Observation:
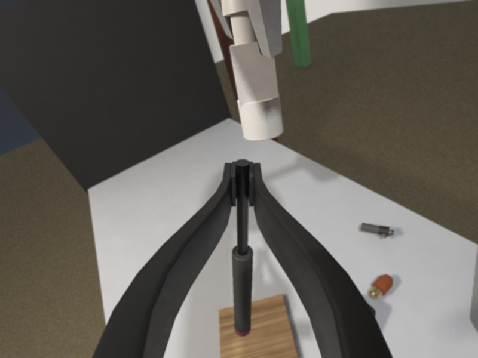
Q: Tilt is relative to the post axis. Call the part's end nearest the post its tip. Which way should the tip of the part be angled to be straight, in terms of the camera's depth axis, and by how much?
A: Away from the camera, 6°
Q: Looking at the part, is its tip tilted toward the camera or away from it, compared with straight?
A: toward
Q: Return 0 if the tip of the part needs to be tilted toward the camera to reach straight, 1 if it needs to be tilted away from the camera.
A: 1
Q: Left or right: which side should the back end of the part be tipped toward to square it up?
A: Right
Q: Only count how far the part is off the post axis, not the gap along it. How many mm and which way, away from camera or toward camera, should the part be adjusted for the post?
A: 4.5 mm toward the camera.
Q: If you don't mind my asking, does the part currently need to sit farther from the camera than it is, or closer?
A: closer
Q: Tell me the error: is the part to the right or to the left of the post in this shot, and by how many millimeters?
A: To the right, 8.8 millimeters
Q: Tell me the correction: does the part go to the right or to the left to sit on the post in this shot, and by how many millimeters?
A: To the left, 8.8 millimeters
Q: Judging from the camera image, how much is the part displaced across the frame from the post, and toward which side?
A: 8.8 mm toward the right
